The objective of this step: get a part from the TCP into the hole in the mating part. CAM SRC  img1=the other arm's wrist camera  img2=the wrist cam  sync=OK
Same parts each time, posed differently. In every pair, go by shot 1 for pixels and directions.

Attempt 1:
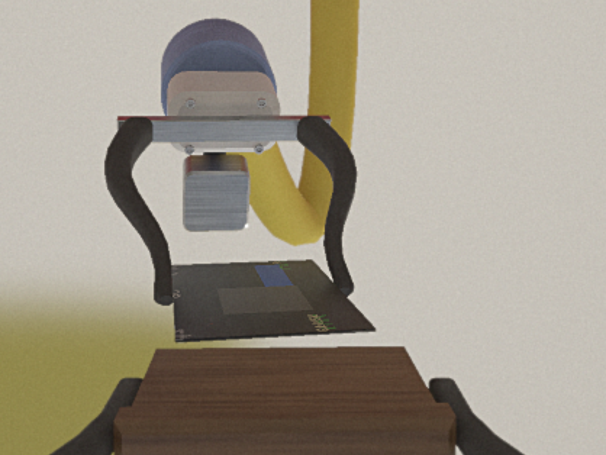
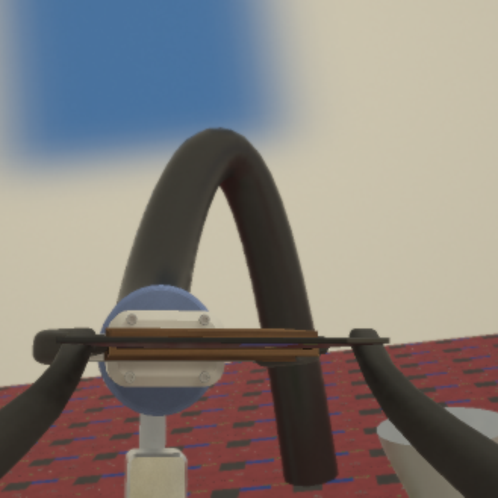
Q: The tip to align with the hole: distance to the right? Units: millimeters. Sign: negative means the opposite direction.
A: 0.3
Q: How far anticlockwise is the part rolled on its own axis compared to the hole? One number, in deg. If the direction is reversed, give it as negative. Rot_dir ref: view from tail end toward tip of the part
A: 0
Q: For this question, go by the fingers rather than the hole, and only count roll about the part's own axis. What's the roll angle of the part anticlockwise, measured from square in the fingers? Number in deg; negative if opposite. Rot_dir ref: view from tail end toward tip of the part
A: 0
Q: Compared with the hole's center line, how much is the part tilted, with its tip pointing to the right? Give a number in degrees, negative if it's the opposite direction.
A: 8
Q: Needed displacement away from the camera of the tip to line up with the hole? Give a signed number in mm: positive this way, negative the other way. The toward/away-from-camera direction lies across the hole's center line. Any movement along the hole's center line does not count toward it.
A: 1.0
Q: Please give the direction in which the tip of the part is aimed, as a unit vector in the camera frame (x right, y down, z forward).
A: [0.17, 0.00, -0.99]

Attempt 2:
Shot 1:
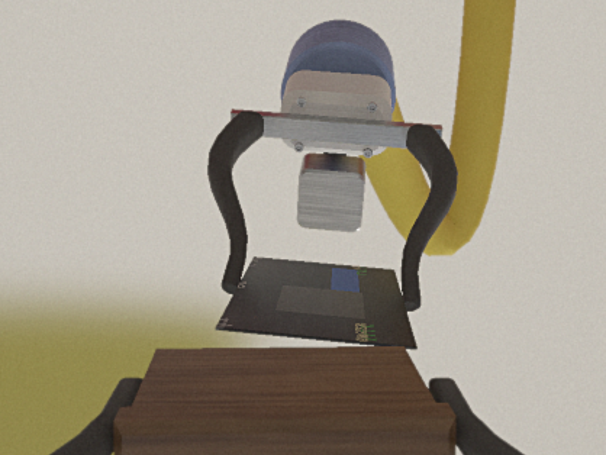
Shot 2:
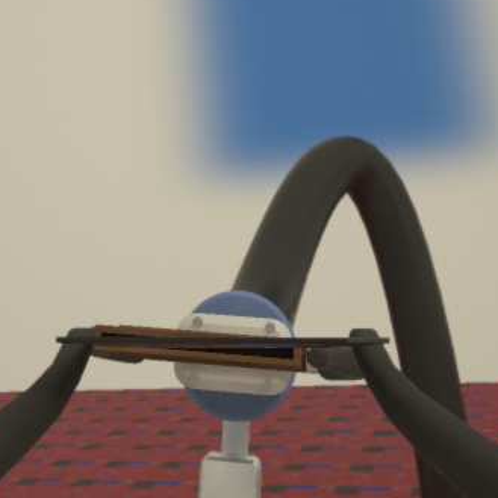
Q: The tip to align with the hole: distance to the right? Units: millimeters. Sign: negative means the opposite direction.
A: -9.5
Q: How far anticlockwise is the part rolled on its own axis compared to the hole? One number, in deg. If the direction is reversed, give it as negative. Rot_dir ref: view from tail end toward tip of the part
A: 4
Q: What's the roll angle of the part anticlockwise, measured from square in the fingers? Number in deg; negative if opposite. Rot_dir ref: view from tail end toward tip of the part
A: 0
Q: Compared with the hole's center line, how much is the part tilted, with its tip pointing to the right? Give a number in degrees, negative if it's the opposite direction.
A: -6
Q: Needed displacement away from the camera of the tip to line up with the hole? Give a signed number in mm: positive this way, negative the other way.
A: -1.5
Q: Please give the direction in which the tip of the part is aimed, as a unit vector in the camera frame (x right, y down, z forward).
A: [-0.07, 0.00, -1.00]
